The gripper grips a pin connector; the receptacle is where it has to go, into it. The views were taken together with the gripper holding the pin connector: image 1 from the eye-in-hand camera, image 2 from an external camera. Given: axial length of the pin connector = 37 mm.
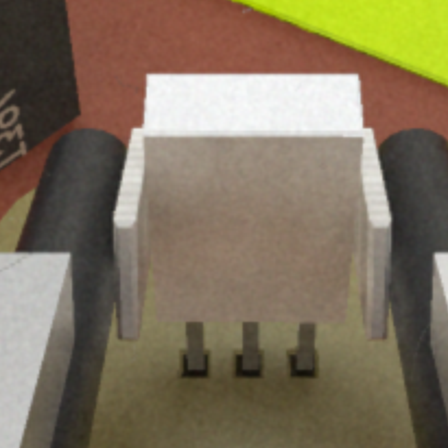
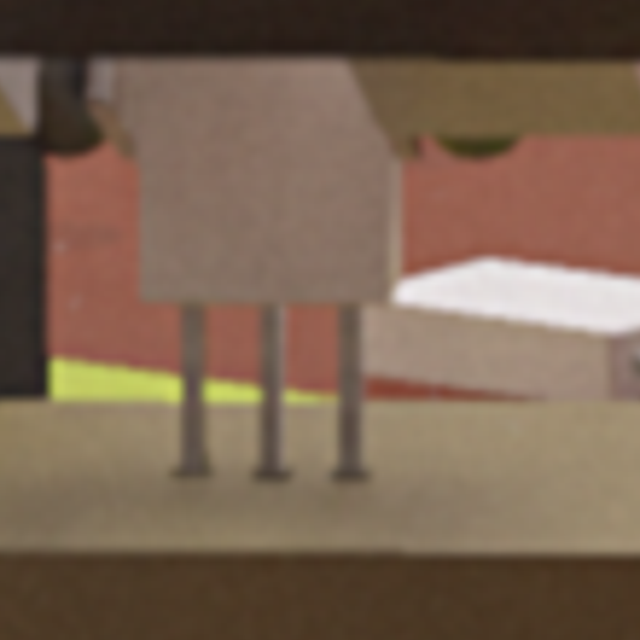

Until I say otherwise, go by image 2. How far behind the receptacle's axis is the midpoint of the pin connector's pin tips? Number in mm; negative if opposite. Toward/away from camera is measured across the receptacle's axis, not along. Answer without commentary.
0.0
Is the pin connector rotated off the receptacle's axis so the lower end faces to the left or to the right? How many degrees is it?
Left, 0.4°
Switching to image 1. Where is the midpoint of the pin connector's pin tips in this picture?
(250, 362)
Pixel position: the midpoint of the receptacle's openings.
(248, 363)
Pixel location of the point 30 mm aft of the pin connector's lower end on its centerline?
(252, 158)
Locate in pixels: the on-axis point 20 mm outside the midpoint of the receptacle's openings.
(248, 236)
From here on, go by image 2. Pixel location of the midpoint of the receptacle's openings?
(270, 473)
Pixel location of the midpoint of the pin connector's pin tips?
(272, 470)
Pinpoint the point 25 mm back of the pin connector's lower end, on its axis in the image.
(270, 88)
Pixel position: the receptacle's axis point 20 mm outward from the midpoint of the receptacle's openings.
(266, 167)
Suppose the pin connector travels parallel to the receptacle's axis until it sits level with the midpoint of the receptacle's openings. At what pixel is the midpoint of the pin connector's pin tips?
(272, 473)
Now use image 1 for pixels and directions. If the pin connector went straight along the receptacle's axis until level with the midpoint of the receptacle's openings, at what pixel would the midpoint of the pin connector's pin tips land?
(250, 363)
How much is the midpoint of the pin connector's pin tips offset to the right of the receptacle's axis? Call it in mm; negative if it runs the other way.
0.1
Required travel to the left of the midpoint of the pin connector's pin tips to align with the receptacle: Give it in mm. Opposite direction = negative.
0.1
